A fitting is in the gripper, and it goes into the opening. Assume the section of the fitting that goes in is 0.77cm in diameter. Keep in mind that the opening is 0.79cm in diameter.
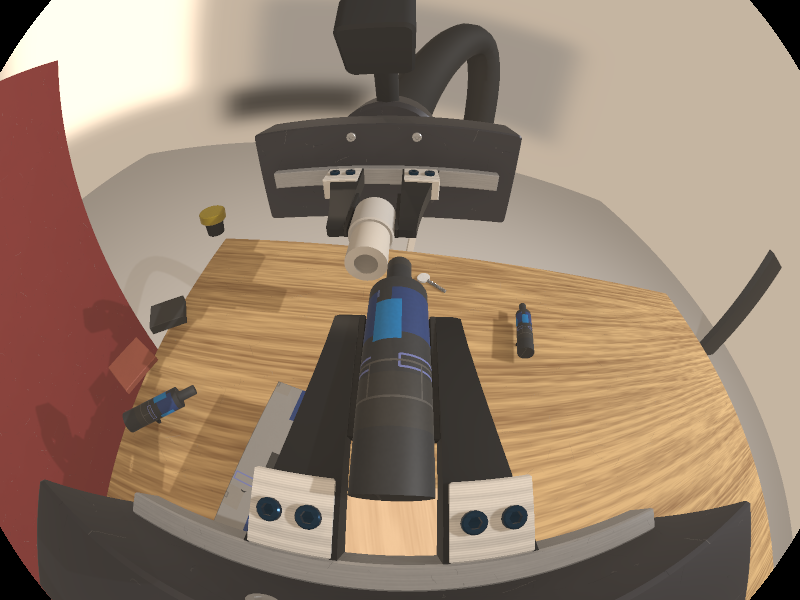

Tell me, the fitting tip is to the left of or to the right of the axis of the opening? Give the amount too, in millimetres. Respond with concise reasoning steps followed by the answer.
Leading end at (399, 265), opening at (365, 264)
Gap along the axis ≈ 0.2 mm
Pushed straight in, it lands at (399, 265)
Its miss has a component of 33.7 px right
Scale that way ≈ 3.12 px/mm
Offset = 33.7 / 3.12 = 10.8 mm
Final answer: right, 10.8 mm

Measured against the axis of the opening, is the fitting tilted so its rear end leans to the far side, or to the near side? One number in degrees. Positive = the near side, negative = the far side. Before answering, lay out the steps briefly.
If it were straight, the fitting would be seen about 39° from end-on
It's seen about 39° from end-on
Its rear end leans 39 - 39 = 0°
Final answer: 0

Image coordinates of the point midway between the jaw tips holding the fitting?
(397, 319)

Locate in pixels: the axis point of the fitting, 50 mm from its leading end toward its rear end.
(394, 418)

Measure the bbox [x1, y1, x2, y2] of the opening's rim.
[353, 254, 378, 273]

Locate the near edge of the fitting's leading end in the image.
(401, 256)
